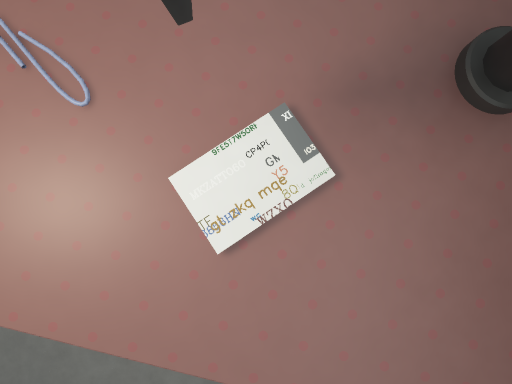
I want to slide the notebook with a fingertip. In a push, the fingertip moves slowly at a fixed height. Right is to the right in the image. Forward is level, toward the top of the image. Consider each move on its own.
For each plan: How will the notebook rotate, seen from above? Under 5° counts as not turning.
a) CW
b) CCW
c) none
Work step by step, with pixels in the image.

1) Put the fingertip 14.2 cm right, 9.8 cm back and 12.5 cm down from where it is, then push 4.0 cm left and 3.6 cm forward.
Center of mass: (251, 177)
Path: (346, 187) to (307, 153)
Looking along the push, its line passes 5.7 cm right of the center of mass.
Pushing on the right turns it counterclockwise.
Answer: b

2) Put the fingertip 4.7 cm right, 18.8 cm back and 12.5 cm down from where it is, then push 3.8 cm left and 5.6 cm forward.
Center of mass: (251, 177)
Path: (255, 276) to (218, 220)
Looking along the push, its line passes 5.3 cm left of the center of mass.
Pushing on the left turns it clockwise.
Answer: a

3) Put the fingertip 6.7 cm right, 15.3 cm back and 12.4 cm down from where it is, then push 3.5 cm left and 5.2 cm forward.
Center of mass: (251, 177)
Path: (274, 241) to (240, 190)
Looking along the push, its line passes 1.7 cm left of the center of mass.
Pushing on the left turns it clockwise.
Answer: a

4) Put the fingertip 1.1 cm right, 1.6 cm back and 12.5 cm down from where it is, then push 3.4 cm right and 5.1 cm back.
Center of mass: (251, 177)
Path: (220, 109) to (252, 157)
Looking along the push, its line passes 1.2 cm left of the center of mass.
Pushing on the left turns it clockwise.
Answer: a

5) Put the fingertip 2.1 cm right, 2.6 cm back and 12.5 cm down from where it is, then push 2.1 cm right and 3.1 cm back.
Center of mass: (251, 177)
Path: (230, 119) to (250, 149)
Looking along the push, its line passes 1.5 cm left of the center of mass.
Pushing on the left turns it clockwise.
Answer: a

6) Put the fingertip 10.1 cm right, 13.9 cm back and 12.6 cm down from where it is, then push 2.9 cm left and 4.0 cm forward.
Center of mass: (251, 177)
Path: (307, 227) to (279, 188)
Looking along the push, its line passes 1.6 cm right of the center of mass.
Pushing on the right turns it counterclockwise.
Answer: b

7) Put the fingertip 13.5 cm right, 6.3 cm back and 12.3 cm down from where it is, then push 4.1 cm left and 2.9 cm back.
Center of mass: (251, 177)
Path: (340, 153) to (300, 181)
Looking along the push, its line passes 3.3 cm left of the center of mass.
Pushing on the left turns it clockwise.
Answer: a

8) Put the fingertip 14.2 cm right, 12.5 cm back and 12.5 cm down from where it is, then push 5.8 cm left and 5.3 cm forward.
Center of mass: (251, 177)
Path: (347, 213) to (290, 162)
Looking along the push, its line passes 3.8 cm right of the center of mass.
Pushing on the right turns it counterclockwise.
Answer: b
